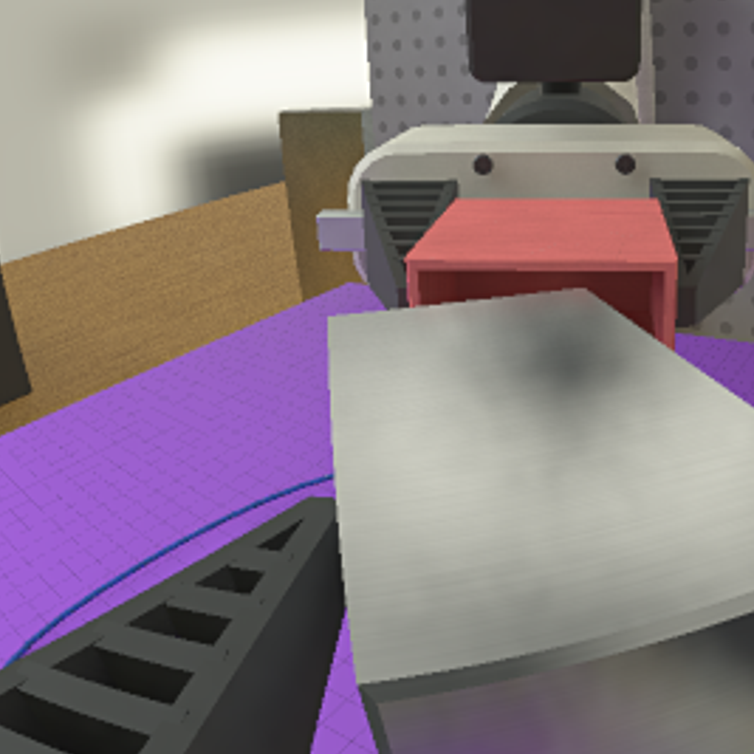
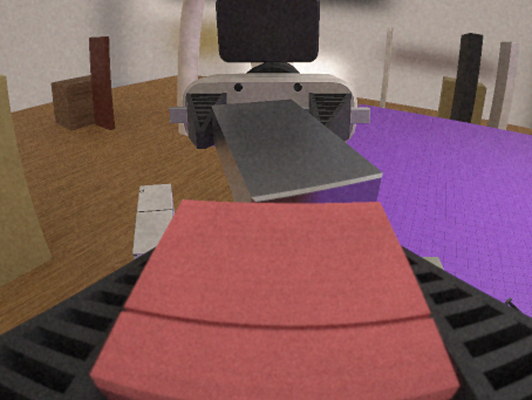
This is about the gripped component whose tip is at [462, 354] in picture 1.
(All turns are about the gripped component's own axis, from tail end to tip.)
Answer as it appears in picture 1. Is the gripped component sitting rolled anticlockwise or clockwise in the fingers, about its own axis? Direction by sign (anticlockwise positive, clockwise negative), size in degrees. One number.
2
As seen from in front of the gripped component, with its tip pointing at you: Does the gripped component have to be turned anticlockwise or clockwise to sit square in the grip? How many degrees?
2° anticlockwise
